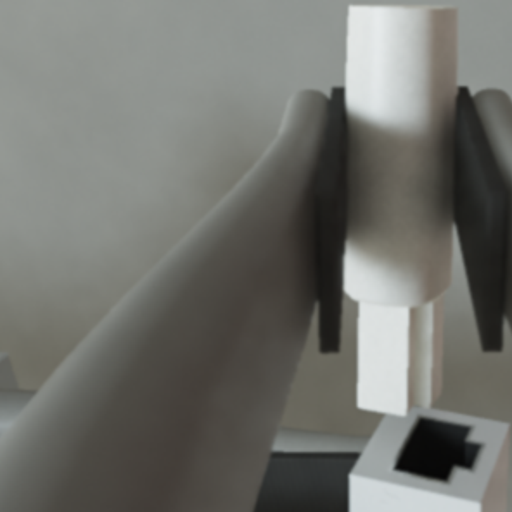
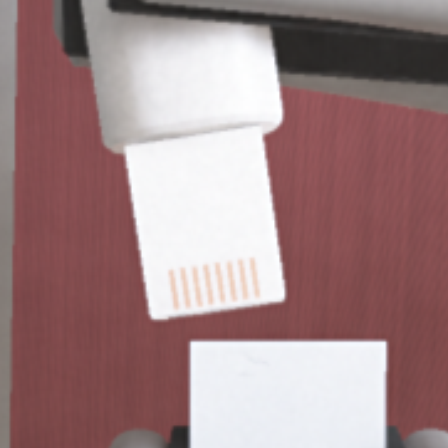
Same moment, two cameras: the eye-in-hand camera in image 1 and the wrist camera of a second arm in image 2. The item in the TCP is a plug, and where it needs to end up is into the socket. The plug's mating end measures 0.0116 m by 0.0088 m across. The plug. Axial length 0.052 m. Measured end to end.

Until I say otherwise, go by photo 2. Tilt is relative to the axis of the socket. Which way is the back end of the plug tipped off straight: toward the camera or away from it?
The back end is tipped toward the camera.
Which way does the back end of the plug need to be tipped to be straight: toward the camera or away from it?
The back end needs to be tipped away from the camera.
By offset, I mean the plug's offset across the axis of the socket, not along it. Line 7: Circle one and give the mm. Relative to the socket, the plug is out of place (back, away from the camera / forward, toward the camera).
Forward, toward the camera, 7 mm
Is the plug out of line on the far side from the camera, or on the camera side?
On the camera side, 7 mm.
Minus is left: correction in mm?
6 mm
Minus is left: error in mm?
-6 mm
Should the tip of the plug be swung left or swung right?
It should be swung left.
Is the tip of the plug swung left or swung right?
It's swung right.
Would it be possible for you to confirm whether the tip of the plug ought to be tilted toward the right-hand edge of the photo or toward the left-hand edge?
It ought to be tilted toward the left-hand edge.
